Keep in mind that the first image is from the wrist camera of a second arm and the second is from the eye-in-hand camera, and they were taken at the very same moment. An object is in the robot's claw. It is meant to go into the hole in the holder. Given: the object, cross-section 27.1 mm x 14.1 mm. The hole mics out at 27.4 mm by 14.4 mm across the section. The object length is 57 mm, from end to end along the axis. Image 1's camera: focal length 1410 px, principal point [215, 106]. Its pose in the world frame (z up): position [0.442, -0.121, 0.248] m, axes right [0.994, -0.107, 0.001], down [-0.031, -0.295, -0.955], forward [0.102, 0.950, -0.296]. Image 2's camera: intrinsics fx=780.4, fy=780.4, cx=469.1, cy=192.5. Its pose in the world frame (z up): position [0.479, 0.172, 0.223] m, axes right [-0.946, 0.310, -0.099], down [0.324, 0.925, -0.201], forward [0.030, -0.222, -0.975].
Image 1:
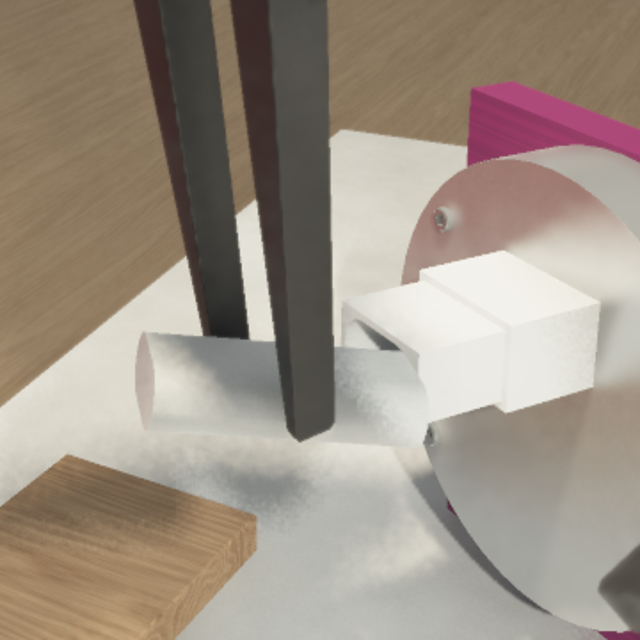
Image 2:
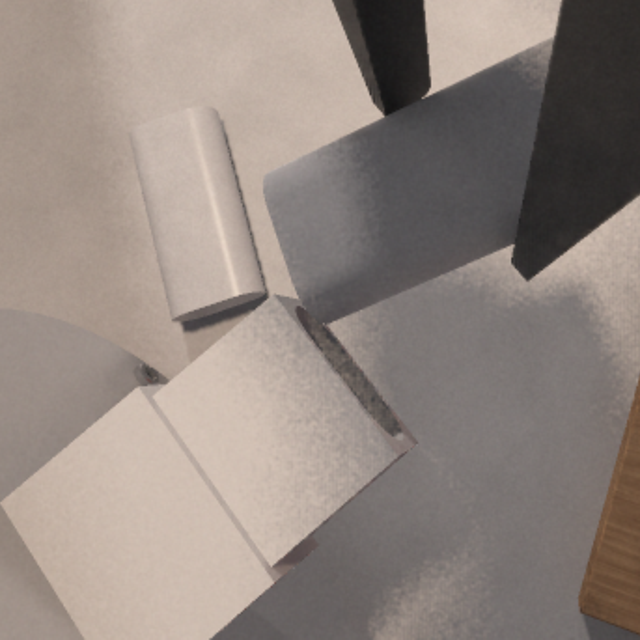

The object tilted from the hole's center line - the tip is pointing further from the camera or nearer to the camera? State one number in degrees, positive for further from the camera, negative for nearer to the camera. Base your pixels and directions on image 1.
-11

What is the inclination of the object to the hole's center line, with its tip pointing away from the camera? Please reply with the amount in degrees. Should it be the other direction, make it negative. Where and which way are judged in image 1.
-11

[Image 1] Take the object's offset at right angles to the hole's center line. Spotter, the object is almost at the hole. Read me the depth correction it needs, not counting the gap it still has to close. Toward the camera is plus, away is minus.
-18 mm

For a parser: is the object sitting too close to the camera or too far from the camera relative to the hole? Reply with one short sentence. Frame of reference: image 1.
It is too close to the camera.

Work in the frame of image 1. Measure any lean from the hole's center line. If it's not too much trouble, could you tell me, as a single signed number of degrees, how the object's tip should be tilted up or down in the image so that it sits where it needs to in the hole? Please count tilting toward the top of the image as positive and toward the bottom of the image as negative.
+18°

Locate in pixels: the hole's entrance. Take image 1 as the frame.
[377, 361]

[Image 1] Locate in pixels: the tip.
[407, 398]

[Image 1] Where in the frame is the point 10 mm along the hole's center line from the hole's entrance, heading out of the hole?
[341, 371]

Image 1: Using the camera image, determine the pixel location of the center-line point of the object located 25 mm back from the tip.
[295, 390]

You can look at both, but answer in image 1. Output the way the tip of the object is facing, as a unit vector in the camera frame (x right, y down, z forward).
[0.97, 0.11, 0.20]

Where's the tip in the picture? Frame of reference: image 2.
[299, 246]

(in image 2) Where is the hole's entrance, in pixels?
[349, 371]

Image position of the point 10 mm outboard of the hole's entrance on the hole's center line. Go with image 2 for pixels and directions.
[397, 330]

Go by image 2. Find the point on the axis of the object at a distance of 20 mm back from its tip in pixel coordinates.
[407, 197]

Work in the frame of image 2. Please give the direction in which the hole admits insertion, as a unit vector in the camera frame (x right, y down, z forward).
[-0.76, 0.65, -0.06]

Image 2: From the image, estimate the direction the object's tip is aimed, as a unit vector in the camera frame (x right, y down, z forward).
[-0.90, 0.40, 0.17]

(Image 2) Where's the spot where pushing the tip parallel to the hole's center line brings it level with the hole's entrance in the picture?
[269, 272]

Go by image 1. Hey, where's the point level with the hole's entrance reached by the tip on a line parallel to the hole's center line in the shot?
[432, 391]

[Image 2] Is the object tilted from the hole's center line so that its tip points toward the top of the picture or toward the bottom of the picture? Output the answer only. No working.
up

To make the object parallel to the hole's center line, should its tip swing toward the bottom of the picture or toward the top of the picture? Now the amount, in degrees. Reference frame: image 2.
down, 16°
